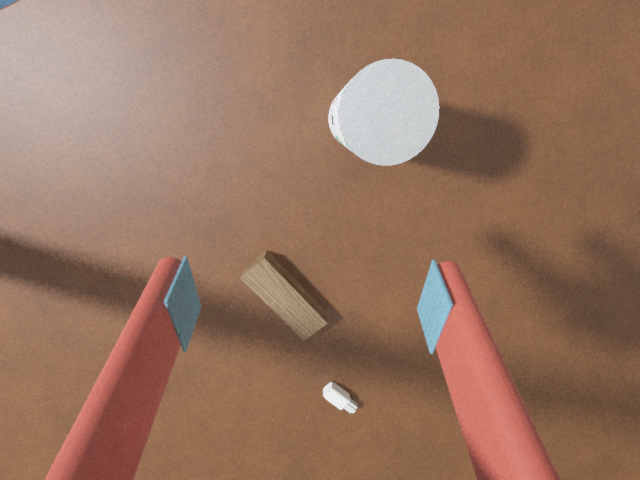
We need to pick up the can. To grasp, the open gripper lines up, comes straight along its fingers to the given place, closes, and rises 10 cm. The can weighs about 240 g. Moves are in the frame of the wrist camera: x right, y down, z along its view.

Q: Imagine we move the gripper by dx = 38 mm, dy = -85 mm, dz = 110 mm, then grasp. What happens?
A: It's held firmly, and lifts cleanly.
